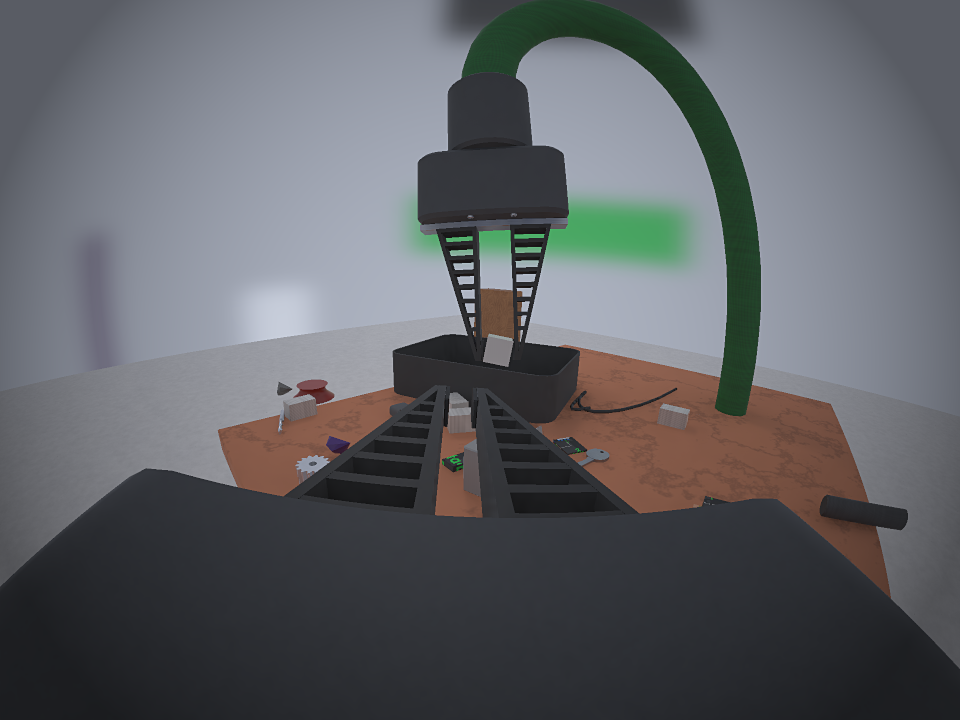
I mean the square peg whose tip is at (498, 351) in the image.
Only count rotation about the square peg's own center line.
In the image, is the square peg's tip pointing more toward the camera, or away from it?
toward
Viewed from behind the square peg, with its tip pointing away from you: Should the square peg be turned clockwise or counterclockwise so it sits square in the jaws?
clockwise
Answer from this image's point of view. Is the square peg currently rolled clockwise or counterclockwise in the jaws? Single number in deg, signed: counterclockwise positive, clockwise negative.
-13.3
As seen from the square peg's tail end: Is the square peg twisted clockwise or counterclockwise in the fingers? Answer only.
counterclockwise
